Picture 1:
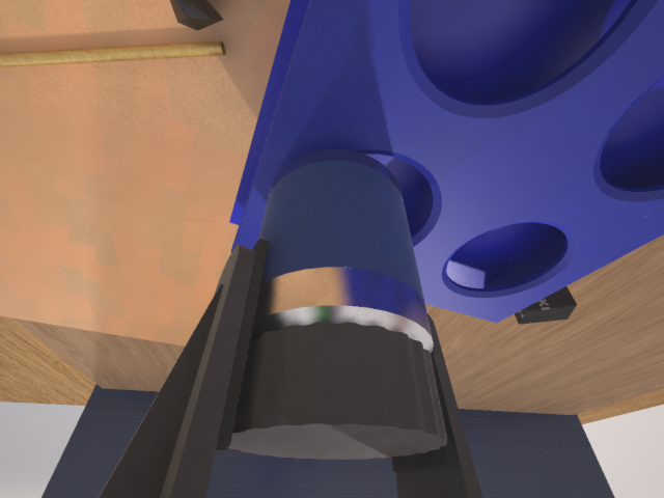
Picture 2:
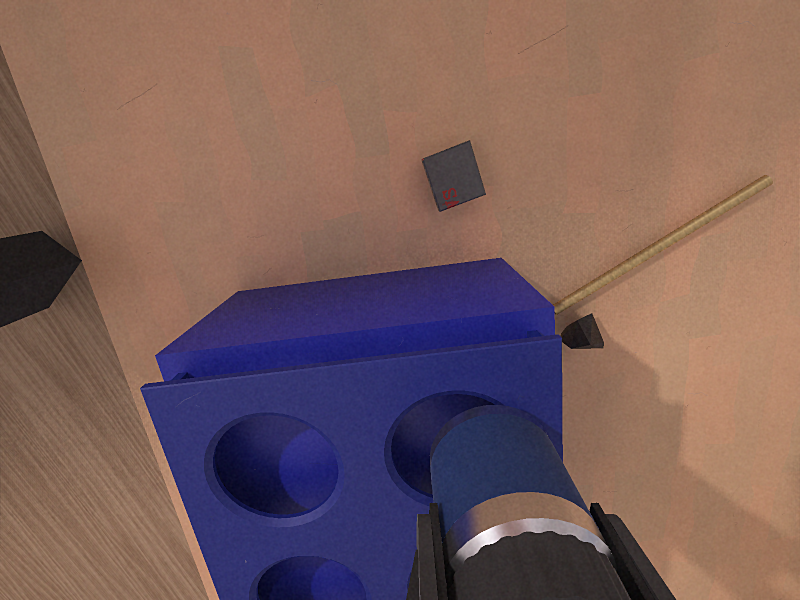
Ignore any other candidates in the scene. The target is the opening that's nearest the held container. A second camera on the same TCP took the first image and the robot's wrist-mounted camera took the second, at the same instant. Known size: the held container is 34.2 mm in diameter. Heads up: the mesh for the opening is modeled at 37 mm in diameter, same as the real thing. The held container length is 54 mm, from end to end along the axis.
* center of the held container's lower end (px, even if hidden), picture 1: [335, 203]
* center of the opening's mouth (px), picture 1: [365, 216]
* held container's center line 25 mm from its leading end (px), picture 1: [334, 282]
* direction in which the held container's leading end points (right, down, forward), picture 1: [0.00, -0.77, 0.64]
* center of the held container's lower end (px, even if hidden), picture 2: [488, 452]
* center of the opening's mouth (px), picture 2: [455, 453]
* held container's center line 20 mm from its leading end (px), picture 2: [505, 506]
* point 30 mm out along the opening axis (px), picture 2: [471, 541]
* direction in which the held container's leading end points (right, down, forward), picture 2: [0.00, -0.32, 0.95]
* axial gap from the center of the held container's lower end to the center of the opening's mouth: 0.1 mm
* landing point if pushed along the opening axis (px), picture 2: [488, 452]
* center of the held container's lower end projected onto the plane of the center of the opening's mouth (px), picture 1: [335, 202]
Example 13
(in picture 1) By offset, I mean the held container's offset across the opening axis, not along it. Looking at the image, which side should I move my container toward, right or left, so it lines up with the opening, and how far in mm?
Right, 7.9 mm
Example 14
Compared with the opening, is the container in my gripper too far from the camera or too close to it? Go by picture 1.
It's too close to the camera.
